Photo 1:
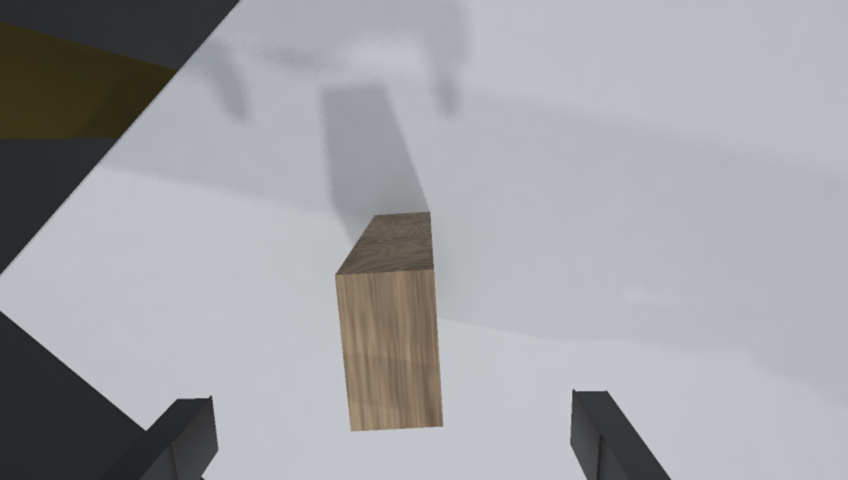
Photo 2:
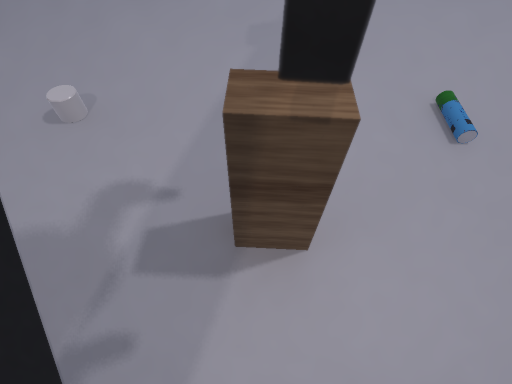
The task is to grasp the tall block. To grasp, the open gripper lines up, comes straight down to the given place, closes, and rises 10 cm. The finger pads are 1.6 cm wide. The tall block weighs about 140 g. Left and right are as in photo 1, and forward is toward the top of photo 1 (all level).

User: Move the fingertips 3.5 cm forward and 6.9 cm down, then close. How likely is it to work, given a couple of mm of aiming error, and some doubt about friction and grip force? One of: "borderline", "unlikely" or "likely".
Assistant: borderline
